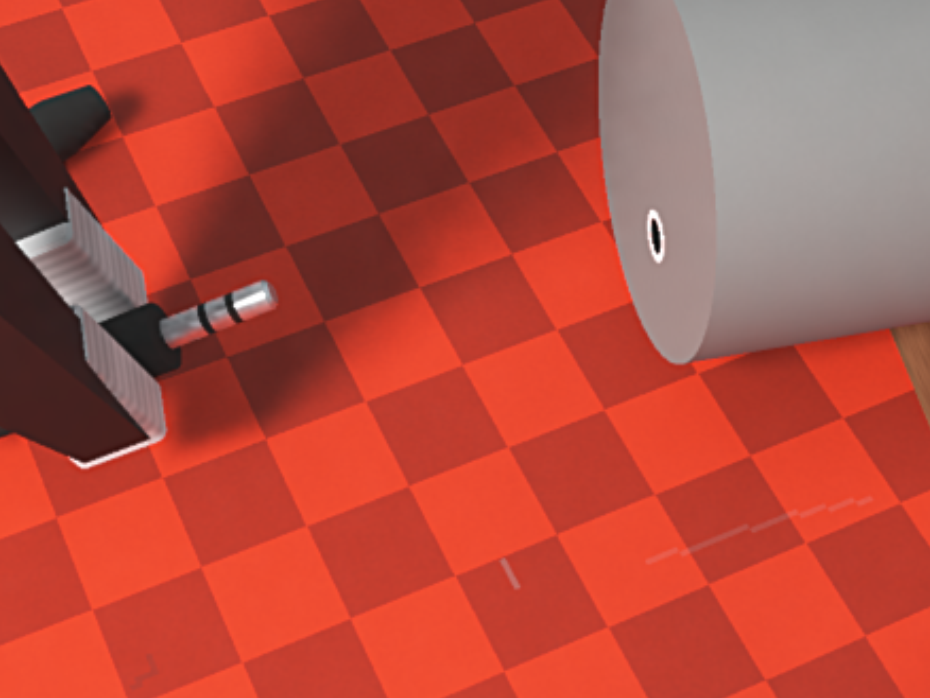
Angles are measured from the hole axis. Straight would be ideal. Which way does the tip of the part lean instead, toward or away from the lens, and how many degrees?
Toward the lens, 18.0°

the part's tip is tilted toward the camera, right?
yes

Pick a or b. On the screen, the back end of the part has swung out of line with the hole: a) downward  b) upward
a

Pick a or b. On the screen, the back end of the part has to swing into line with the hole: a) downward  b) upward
b
